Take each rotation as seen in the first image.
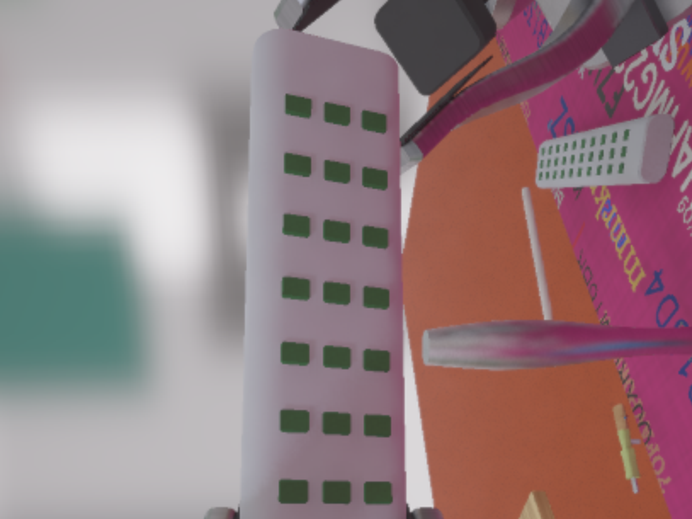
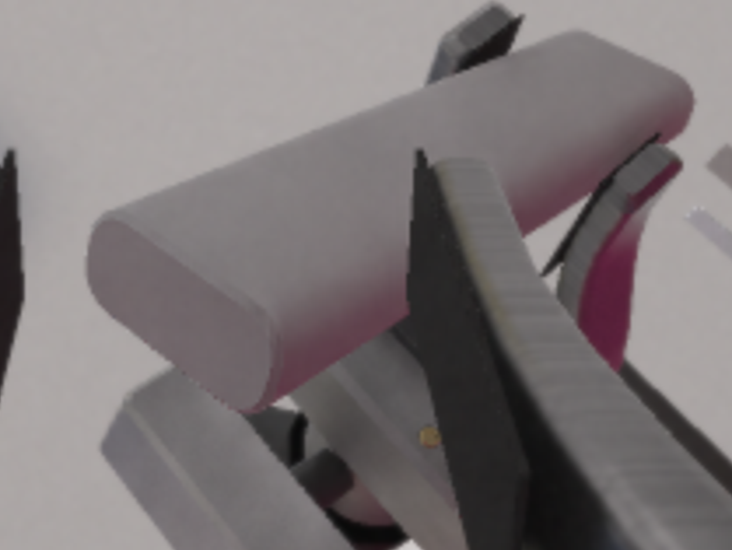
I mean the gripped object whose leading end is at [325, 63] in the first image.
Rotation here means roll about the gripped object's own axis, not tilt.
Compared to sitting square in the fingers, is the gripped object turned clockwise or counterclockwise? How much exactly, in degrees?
16.4° clockwise
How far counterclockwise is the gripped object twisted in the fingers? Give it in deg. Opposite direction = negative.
-16.4
